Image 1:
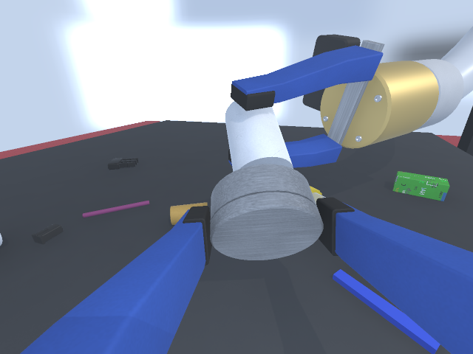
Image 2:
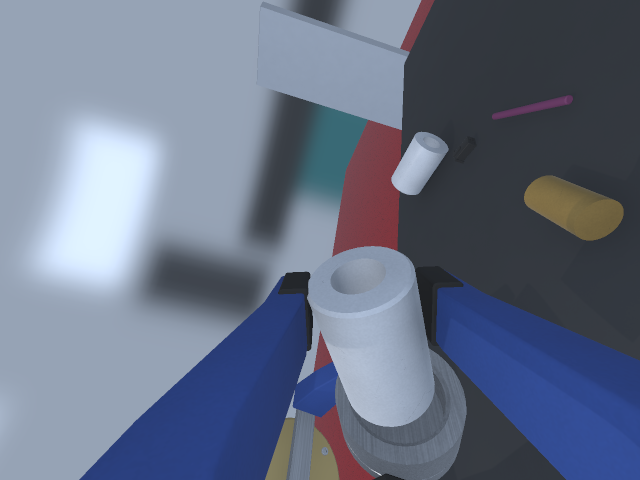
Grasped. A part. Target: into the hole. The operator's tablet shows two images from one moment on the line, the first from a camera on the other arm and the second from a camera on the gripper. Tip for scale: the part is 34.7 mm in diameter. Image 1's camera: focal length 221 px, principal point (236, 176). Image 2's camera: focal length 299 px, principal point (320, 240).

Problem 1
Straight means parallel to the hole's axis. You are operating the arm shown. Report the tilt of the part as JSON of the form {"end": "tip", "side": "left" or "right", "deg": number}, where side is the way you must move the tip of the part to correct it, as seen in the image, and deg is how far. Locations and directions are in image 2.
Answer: {"end": "tip", "side": "left", "deg": 8}

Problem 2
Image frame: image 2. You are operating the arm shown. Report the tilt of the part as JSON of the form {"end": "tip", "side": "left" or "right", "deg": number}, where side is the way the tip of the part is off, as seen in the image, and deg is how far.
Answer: {"end": "tip", "side": "right", "deg": 8}

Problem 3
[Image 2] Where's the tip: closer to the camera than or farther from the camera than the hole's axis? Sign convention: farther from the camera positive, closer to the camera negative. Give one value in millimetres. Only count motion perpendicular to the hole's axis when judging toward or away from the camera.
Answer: -4.0

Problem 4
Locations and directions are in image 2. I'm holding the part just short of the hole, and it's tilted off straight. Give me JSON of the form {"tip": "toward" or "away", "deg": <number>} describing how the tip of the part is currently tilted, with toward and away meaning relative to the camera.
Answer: {"tip": "toward", "deg": 3}

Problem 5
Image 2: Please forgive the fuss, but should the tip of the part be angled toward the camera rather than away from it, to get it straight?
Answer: No
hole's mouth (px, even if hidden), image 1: (260, 198)
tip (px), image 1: (263, 176)
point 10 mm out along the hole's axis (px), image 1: (257, 185)
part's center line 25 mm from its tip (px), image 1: (256, 144)
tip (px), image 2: (388, 381)
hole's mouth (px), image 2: (397, 390)
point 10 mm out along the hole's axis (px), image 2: (396, 377)
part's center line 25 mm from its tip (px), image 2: (375, 338)
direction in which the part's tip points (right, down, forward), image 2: [0.29, 0.84, 0.47]
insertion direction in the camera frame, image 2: [0.16, 0.82, 0.55]
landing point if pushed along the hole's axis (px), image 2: (389, 399)
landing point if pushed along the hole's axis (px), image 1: (267, 194)

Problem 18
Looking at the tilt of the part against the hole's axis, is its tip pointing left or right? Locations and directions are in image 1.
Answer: right

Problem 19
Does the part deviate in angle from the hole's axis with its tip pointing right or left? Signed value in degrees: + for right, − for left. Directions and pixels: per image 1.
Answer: +3

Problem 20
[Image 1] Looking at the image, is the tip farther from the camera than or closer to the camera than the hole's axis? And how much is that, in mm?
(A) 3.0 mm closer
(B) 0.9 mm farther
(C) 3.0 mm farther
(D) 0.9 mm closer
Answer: A

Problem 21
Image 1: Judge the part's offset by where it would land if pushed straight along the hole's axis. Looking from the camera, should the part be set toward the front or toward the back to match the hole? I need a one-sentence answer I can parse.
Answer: It should be set toward the back.
